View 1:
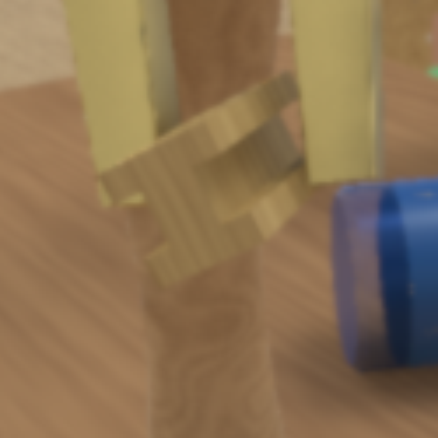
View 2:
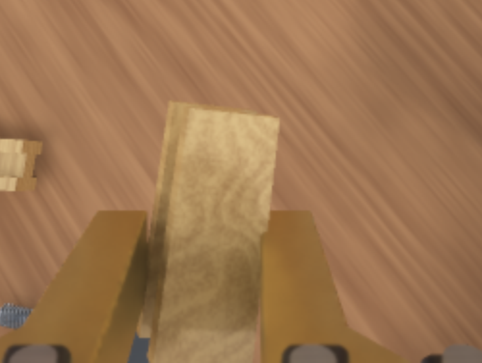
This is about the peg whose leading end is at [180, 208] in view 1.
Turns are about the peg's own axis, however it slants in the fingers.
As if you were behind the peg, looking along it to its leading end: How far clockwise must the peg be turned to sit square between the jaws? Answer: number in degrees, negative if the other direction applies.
-19.1

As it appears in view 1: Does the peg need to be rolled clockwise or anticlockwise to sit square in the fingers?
Clockwise
